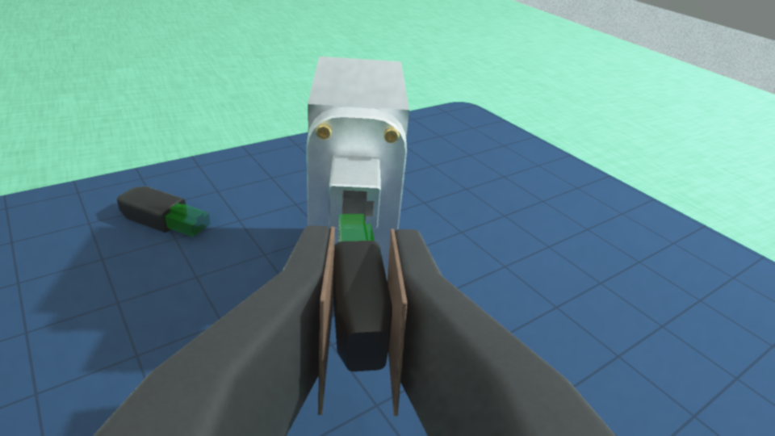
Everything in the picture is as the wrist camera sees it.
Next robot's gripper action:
Swing the held Ethernet plug's rear end 6° to the left, pivoting on its tip. Shift the held Ethernet plug 0.7 mm to the right and 1.2 mm further from the camera. Then push it straight in.
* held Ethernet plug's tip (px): [350, 231]
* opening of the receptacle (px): [354, 208]
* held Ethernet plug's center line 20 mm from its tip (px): [357, 278]
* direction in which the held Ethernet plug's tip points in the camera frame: [-0.14, -0.55, 0.82]
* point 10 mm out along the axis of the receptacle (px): [353, 227]
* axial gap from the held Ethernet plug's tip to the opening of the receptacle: 13.3 mm
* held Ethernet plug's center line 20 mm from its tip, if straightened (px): [348, 279]
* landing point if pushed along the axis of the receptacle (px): [351, 204]
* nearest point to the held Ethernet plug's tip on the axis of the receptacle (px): [353, 234]
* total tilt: 6°
